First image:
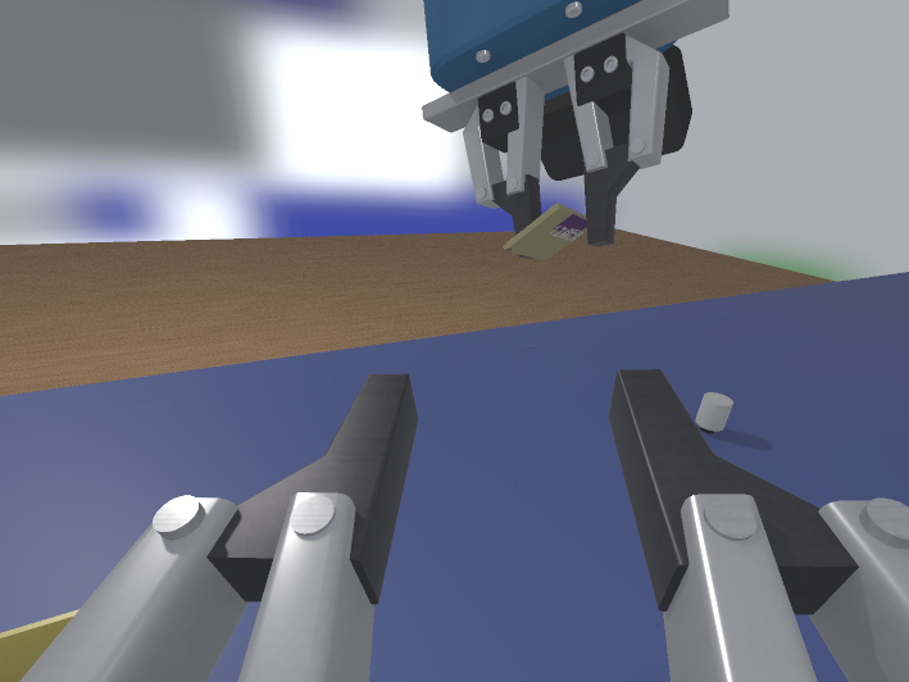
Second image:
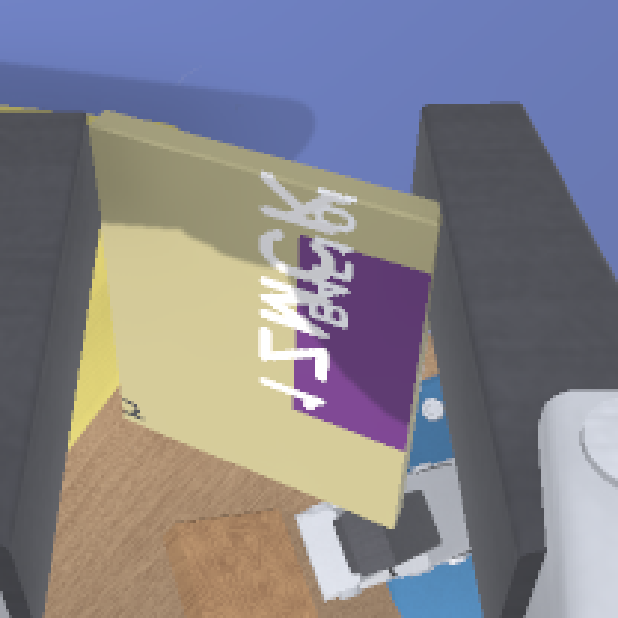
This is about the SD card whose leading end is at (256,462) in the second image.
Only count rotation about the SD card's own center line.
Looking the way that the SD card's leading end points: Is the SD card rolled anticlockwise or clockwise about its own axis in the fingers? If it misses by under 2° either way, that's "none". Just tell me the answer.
Clockwise

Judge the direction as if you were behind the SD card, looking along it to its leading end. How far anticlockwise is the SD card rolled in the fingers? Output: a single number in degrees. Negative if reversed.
-25

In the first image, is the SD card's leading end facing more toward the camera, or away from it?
Toward
